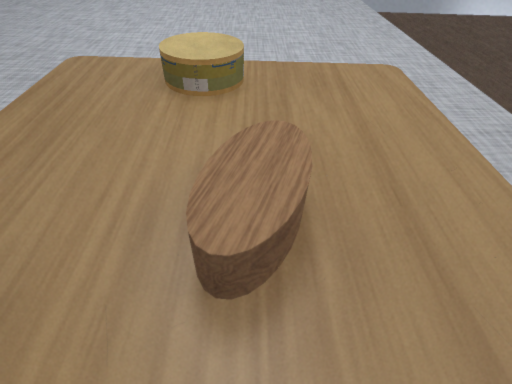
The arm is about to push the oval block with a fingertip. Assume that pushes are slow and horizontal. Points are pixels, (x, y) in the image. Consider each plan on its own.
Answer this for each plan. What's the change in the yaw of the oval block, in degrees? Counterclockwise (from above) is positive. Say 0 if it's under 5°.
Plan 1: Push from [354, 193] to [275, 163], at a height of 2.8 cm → 34
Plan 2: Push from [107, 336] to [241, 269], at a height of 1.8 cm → 16
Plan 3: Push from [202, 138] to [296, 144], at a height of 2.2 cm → -24
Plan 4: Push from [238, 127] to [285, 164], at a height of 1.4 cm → -23
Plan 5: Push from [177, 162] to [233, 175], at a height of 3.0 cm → 0
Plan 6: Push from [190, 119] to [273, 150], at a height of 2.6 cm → -25
